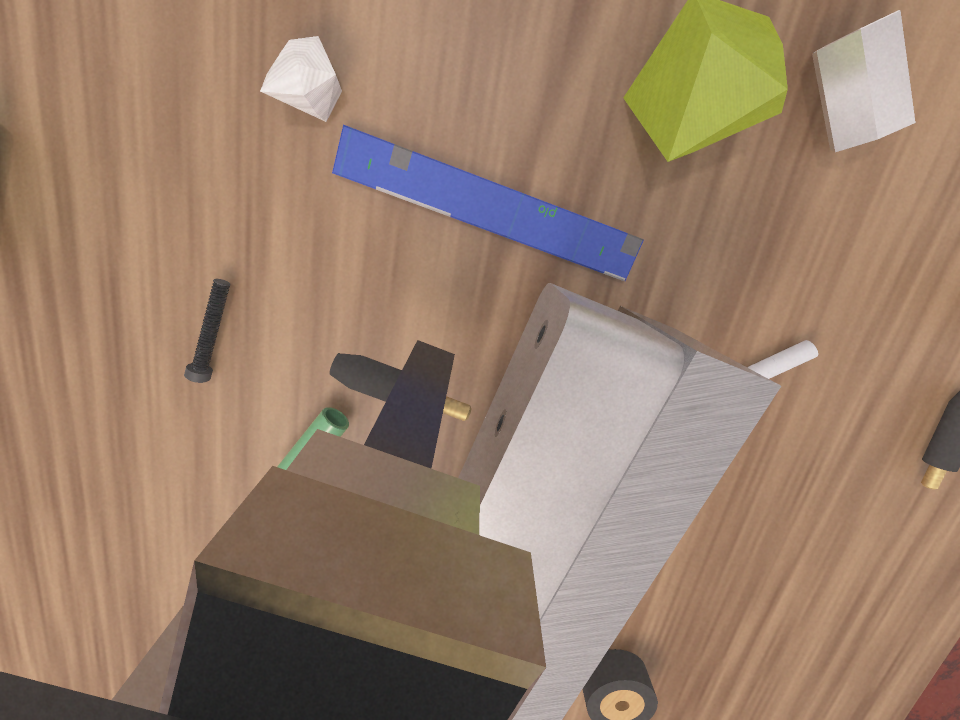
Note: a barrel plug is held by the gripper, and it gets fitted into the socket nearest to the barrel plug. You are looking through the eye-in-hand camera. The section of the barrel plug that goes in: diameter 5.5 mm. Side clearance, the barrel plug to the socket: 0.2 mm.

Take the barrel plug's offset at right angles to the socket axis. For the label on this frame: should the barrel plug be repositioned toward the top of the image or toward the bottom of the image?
Top
